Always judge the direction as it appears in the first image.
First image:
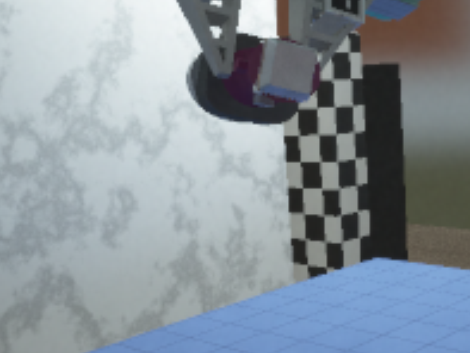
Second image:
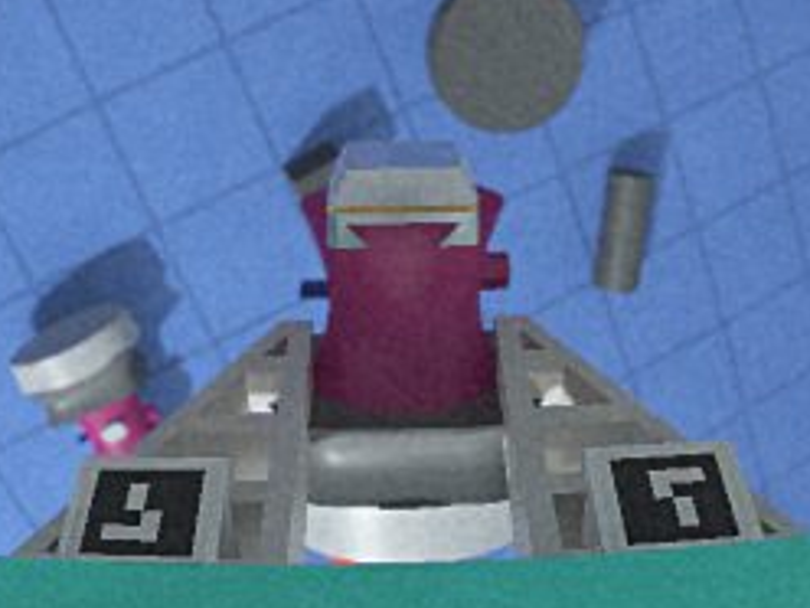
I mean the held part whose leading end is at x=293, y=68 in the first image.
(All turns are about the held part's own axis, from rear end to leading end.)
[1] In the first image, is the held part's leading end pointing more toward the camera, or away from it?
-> Toward
